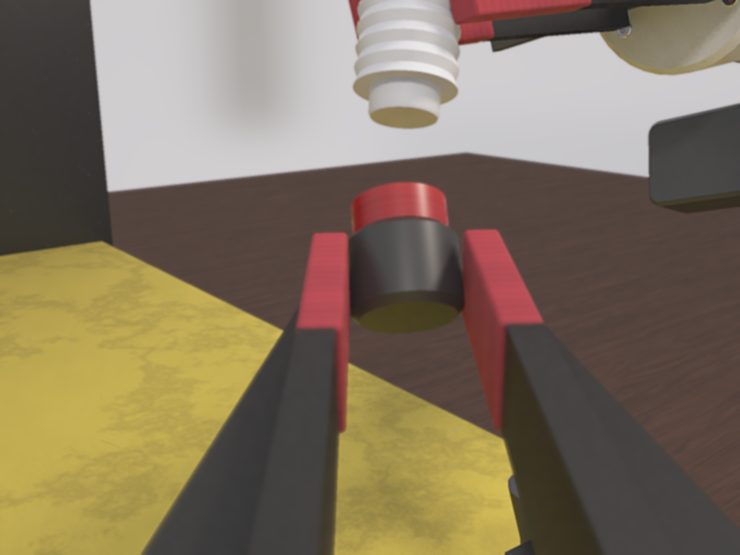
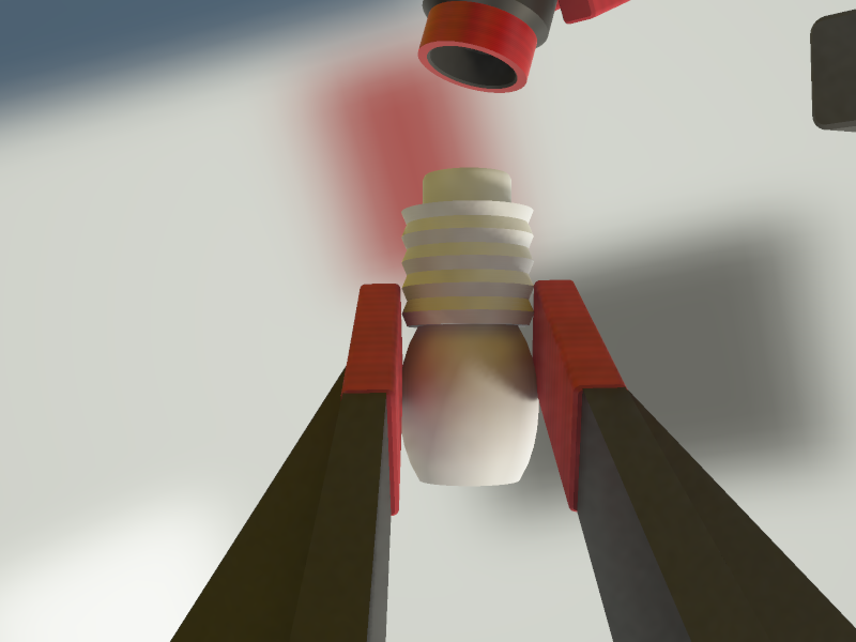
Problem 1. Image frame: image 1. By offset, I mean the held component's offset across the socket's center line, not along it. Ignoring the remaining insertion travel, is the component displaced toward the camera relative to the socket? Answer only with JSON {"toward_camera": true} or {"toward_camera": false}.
{"toward_camera": true}
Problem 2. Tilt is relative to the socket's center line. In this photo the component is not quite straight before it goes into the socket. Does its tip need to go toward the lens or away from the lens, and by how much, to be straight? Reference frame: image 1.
Toward the lens, 13°
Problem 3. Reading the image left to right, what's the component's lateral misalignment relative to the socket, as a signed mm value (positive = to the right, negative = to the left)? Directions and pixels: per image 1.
+3 mm
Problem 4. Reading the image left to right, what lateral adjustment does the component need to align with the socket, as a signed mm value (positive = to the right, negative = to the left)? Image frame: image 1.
-3 mm
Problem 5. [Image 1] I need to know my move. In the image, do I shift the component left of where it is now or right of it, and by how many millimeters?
Left of it, 3 mm
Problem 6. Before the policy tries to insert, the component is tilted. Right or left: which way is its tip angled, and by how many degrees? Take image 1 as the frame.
Left, 8 degrees
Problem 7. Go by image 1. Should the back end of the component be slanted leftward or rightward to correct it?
It should be slanted leftward.
